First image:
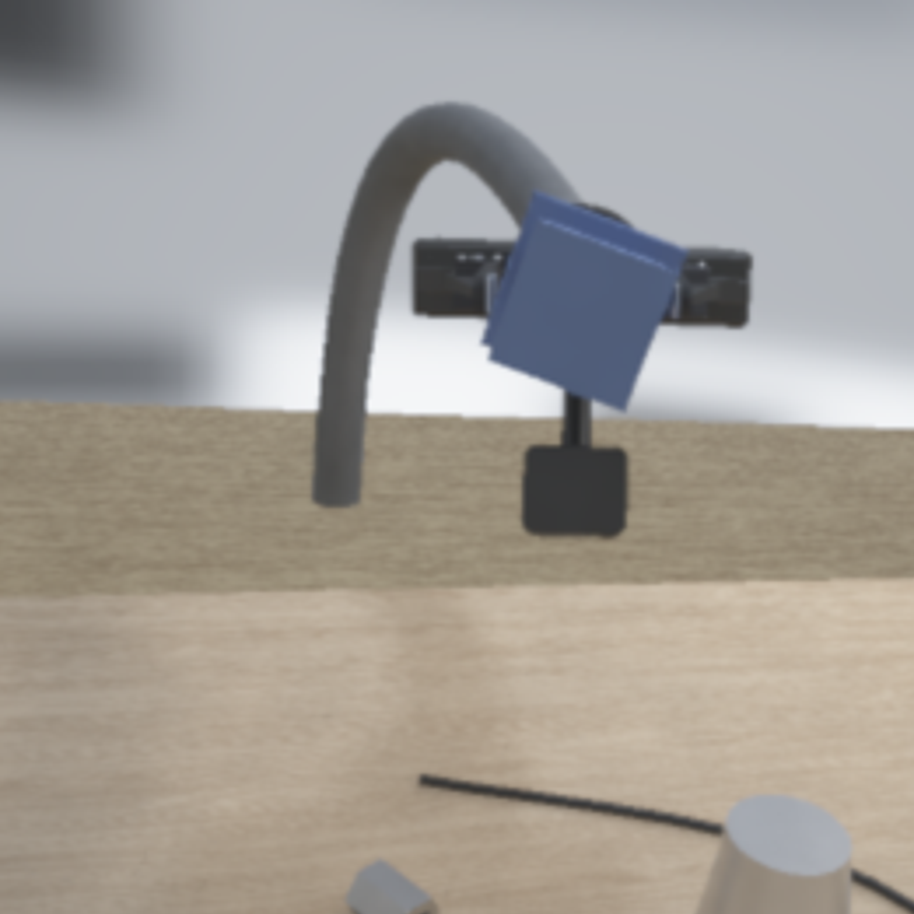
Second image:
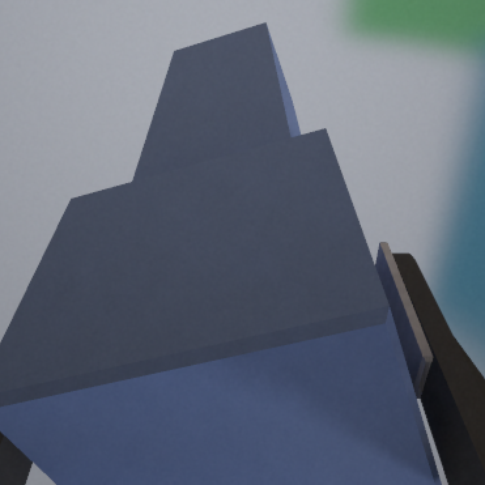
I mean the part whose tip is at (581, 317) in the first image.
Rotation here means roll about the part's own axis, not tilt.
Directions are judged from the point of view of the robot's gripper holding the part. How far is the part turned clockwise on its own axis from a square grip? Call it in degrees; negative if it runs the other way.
-18.6
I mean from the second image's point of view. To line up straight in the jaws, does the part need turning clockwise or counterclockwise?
Clockwise
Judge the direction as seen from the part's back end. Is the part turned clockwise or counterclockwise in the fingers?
Counterclockwise
